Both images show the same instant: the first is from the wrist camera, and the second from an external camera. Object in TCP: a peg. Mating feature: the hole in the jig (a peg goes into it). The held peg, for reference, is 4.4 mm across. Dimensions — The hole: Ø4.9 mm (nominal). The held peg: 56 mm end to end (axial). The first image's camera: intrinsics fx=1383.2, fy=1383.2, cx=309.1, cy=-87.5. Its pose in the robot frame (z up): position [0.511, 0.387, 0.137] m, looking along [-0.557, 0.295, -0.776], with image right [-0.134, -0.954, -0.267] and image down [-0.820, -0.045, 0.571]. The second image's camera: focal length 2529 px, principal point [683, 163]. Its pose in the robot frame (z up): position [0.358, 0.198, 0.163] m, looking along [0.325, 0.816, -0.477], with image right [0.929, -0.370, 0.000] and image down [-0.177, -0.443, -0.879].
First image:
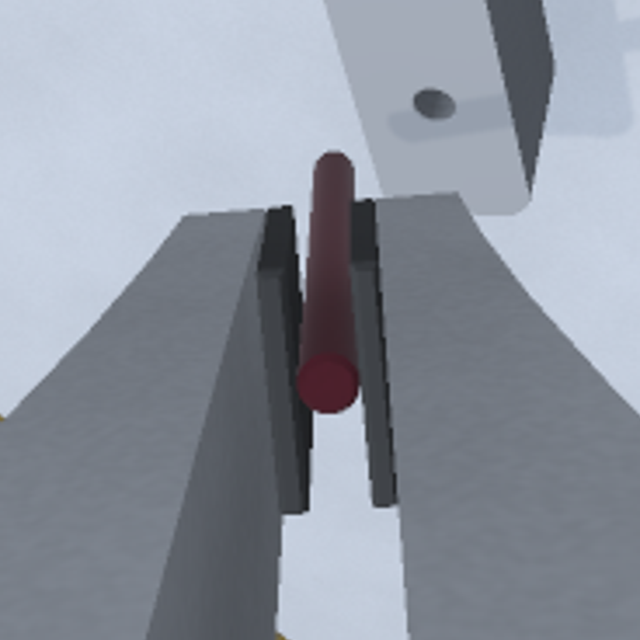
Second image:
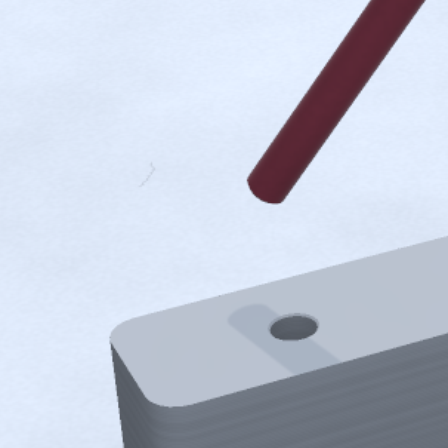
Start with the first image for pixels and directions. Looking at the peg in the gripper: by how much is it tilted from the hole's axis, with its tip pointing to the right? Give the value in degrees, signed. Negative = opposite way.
-6
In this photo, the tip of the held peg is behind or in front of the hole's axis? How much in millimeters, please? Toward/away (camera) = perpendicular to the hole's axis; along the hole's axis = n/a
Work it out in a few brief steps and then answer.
The first image: tip at [334, 169], hole at [434, 106]
The second image: tip at [263, 191], hole at [293, 326]
Let g be the gap along the axis, d the offset away from the first image's camera, and s the offset to the right in the first image
s ≈ -8.5 mm
In the first image it looks 9.8 mm out along the axis: 0.7 g + 0.71 d + 0.03 s = 9.8
In the second image it looks -1.8 mm across the axis (right is positive): -0.99 d - 0.13 s = -1.8
Solving: g = 11.4 mm, d = 2.9 mm
So: behind, 2.9 mm
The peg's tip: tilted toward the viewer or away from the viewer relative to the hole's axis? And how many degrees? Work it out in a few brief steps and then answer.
If it were straight, the peg would be seen about 48° from end-on
It's seen about 15° from end-on
Its back end leans 48 - 15 = 33° toward the viewer, so its tip points away from the viewer
So: away, 33°
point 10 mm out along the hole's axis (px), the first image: [416, 168]
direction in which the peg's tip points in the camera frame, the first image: [0.02, -0.08, 1.00]
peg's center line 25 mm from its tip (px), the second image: [385, 18]
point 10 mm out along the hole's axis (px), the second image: [286, 242]
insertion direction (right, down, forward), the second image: [0.00, 0.88, 0.48]
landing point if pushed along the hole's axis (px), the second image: [272, 284]
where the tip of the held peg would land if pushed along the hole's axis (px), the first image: [358, 99]
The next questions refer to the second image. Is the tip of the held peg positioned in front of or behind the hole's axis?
behind
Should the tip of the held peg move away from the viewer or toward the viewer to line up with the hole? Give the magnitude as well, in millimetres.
toward, 8.8 mm
